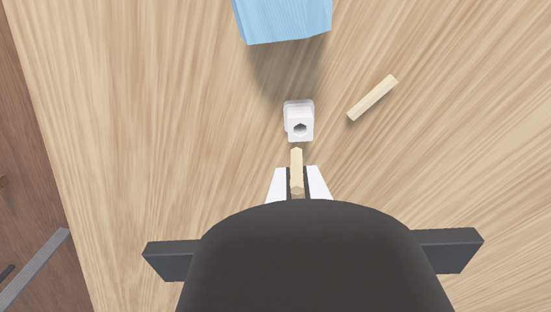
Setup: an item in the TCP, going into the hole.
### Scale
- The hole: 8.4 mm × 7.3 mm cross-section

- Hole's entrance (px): (300,130)
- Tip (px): (296,151)
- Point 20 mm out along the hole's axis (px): (303,151)
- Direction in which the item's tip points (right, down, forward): [0.07, -0.63, 0.77]
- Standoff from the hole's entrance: 1.6 mm
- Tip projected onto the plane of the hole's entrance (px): (296,150)

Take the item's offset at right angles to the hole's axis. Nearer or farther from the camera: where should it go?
nearer

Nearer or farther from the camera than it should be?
farther

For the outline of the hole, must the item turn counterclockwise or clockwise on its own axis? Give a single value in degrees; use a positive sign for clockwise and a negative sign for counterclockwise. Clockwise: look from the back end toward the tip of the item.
2

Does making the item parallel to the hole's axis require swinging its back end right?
Yes
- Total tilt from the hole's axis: 3 degrees
